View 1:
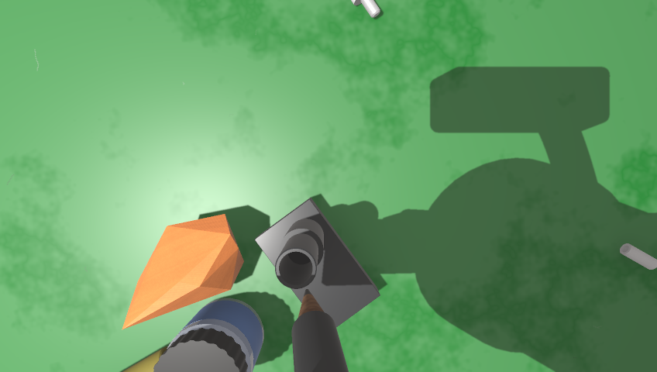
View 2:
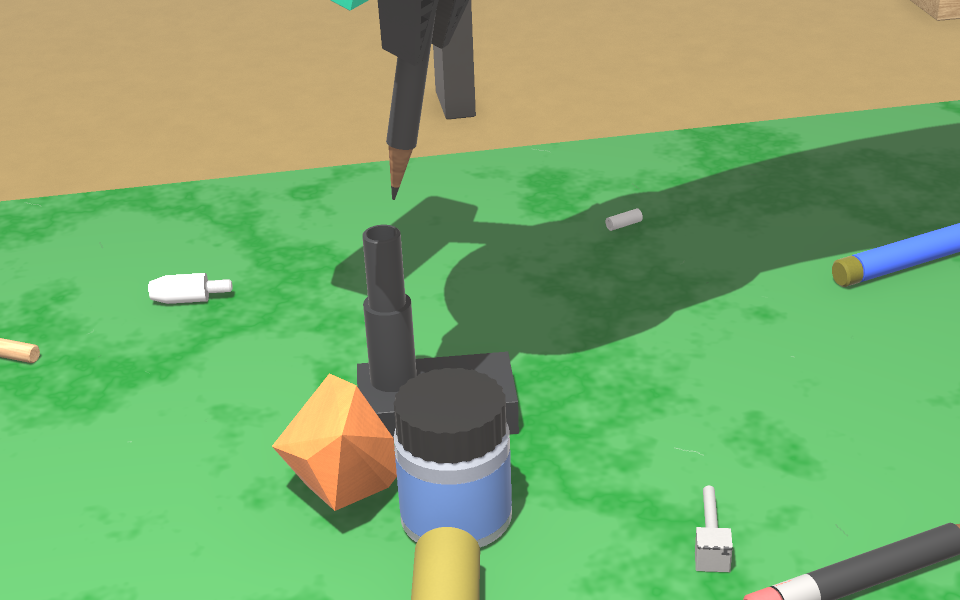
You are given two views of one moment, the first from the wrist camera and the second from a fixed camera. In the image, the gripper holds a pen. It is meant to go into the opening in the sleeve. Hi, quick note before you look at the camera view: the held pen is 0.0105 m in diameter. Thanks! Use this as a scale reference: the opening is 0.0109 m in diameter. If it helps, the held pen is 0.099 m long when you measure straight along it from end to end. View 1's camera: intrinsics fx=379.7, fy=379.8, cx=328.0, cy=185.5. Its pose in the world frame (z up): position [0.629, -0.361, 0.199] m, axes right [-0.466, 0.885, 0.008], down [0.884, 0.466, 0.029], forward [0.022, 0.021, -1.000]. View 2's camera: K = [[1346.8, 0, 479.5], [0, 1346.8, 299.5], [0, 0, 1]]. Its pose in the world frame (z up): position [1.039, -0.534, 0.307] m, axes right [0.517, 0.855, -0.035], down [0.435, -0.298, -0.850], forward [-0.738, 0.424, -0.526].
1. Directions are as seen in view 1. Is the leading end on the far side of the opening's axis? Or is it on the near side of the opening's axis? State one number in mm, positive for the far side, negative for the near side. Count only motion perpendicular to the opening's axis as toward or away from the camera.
2
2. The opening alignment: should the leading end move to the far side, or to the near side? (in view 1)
Near side
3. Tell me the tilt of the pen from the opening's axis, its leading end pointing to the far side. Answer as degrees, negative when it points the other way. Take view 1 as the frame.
-7
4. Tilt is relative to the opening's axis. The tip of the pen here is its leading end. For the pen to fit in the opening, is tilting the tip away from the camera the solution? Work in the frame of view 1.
Yes
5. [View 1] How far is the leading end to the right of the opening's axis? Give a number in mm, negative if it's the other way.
5
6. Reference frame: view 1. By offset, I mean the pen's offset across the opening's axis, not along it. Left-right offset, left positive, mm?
-5 mm
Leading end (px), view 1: [307, 290]
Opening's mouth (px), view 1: [295, 268]
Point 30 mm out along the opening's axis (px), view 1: [286, 298]
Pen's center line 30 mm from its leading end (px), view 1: [317, 353]
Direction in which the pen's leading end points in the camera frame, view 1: [-0.13, -0.18, 0.98]
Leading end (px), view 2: [393, 199]
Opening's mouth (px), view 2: [381, 233]
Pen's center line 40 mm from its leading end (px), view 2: [408, 92]
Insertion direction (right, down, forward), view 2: [0.04, 0.85, 0.53]
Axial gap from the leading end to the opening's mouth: 12 mm
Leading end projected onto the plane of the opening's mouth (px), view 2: [395, 230]
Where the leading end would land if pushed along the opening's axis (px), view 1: [308, 278]
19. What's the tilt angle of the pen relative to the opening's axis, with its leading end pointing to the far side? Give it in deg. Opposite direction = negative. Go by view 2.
-1
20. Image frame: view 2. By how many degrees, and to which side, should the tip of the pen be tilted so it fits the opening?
11° to the right
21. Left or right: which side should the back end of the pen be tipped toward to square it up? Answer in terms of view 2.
Left
